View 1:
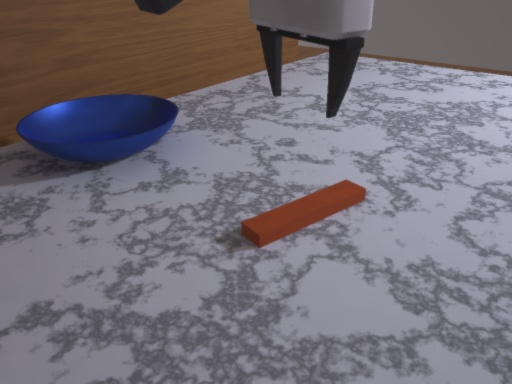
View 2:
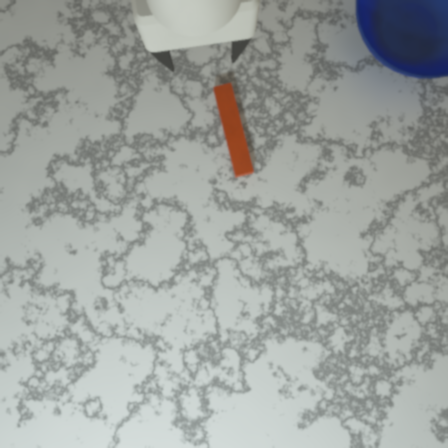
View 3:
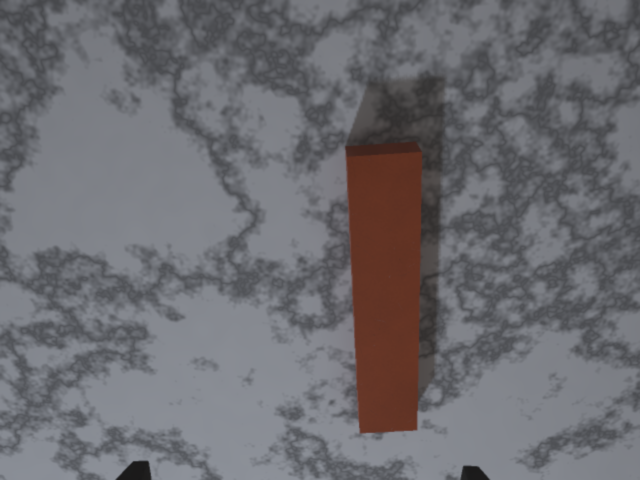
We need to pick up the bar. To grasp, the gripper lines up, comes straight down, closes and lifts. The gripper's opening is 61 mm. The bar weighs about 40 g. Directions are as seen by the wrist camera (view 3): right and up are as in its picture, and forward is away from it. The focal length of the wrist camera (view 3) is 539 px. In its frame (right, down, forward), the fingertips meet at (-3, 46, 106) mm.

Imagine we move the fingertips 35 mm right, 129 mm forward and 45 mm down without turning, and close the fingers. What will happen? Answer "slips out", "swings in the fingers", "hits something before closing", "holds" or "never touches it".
never touches it

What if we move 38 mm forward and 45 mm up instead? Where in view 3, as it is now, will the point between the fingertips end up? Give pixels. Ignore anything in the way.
(310, 243)

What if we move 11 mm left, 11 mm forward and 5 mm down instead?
(256, 474)
